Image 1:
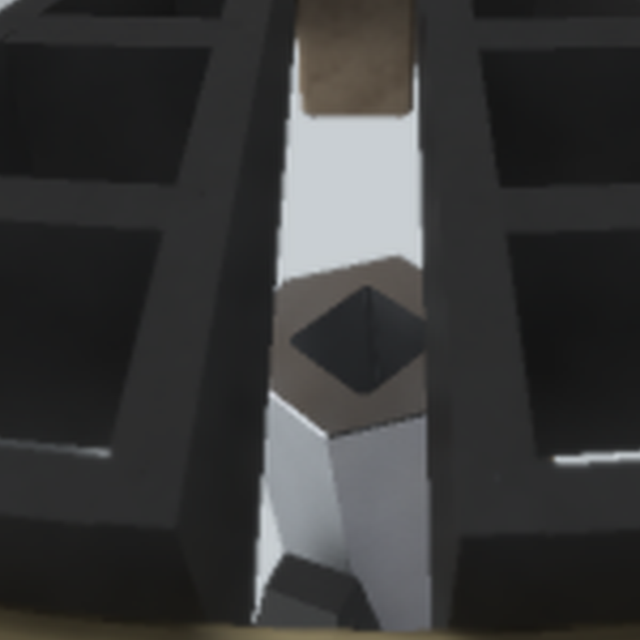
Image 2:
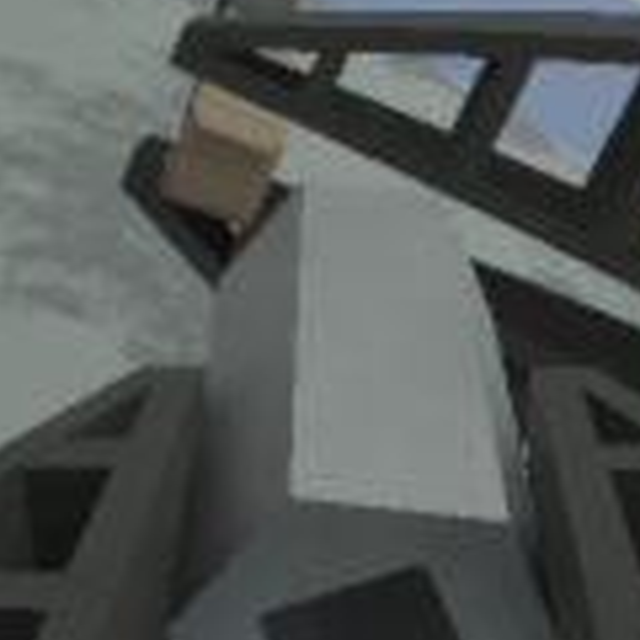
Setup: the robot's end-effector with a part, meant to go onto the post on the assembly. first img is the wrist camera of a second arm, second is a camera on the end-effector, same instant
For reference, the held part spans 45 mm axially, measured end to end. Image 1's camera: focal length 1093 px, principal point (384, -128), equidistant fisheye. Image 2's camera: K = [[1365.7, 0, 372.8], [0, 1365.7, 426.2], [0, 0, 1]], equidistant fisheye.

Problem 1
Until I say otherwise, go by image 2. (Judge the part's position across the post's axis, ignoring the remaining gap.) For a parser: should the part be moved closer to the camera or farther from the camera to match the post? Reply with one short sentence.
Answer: It should be moved closer to the camera.
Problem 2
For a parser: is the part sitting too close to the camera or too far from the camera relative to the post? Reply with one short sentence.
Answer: It is too far from the camera.
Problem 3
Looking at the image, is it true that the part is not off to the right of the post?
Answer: No
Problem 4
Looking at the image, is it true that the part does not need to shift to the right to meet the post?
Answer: Yes
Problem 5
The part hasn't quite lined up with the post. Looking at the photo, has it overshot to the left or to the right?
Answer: It has overshot to the right.
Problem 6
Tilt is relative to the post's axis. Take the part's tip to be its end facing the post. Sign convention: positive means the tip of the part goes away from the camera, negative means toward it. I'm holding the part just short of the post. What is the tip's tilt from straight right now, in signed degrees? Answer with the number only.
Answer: -4
